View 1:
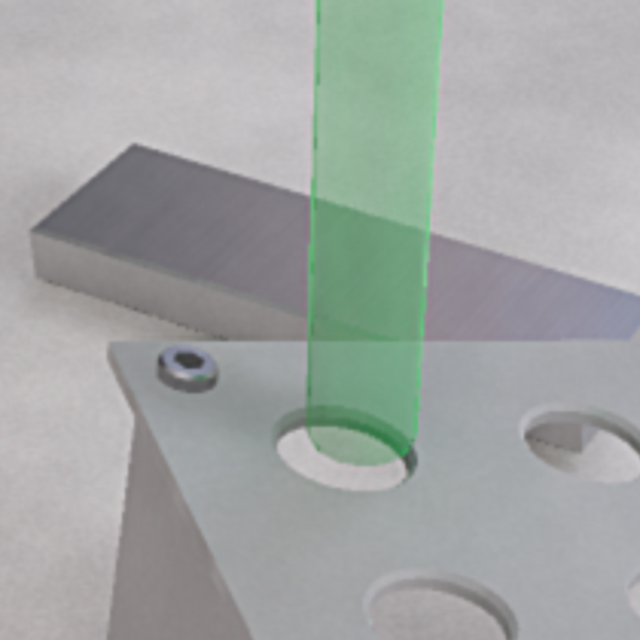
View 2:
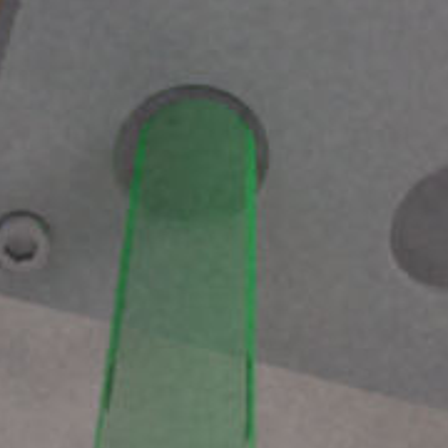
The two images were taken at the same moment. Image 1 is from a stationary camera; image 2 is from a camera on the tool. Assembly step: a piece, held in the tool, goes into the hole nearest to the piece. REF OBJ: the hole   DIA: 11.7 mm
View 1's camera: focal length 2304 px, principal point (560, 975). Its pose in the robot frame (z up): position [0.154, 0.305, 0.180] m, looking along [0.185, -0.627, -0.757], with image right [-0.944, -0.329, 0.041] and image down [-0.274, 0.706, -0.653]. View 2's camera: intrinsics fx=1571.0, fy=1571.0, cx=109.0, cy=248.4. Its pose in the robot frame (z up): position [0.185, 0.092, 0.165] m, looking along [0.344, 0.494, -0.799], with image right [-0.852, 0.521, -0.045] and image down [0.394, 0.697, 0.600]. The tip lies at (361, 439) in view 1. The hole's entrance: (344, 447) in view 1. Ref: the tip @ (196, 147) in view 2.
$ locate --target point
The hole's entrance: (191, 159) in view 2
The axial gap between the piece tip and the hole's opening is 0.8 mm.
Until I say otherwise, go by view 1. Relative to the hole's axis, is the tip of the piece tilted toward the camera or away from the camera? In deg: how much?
0°

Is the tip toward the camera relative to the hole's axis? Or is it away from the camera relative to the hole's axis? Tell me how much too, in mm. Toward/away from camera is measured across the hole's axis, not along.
away, 1 mm
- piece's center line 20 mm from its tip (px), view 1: (370, 221)
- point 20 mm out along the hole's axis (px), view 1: (387, 236)
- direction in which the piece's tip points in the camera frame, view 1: [-0.10, 0.72, 0.69]
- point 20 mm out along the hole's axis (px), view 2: (209, 266)
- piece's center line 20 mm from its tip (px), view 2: (186, 278)
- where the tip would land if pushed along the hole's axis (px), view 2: (195, 143)
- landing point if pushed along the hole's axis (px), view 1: (359, 446)
